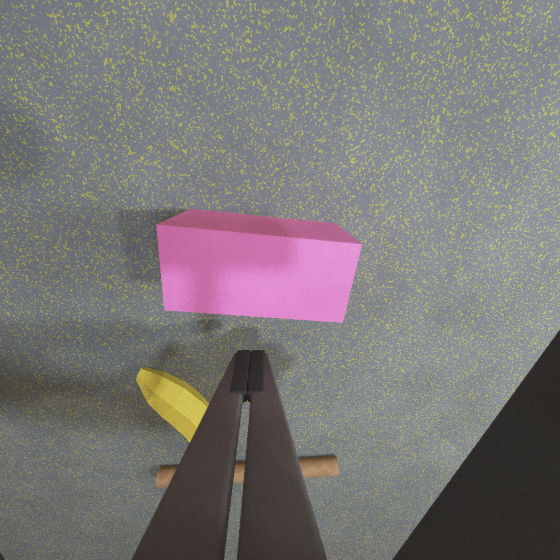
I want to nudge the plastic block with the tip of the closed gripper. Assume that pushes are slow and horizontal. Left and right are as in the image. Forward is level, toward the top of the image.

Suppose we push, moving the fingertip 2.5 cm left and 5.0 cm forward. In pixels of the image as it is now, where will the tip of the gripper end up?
(199, 279)

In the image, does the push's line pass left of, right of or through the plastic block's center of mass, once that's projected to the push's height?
Left of it

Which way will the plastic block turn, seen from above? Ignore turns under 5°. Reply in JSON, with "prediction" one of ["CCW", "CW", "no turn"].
{"prediction": "CW"}
